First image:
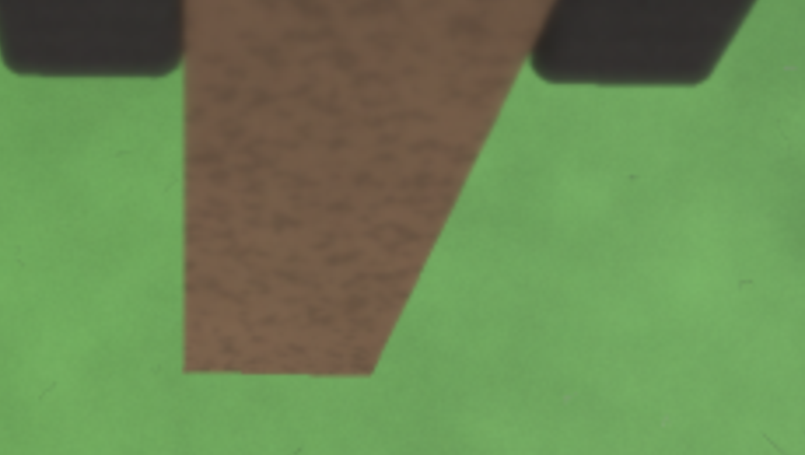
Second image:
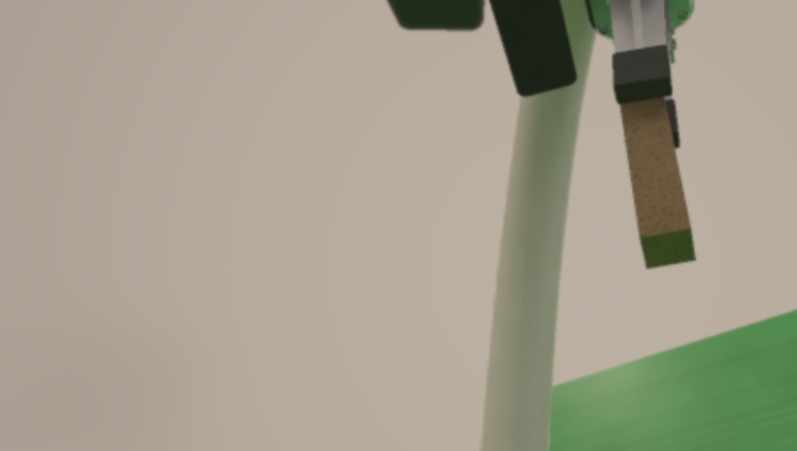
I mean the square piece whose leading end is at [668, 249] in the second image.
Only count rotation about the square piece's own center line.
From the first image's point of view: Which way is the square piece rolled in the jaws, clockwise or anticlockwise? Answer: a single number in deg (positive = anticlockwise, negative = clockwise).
0
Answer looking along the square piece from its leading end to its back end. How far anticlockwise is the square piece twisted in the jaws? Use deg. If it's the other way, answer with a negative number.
0
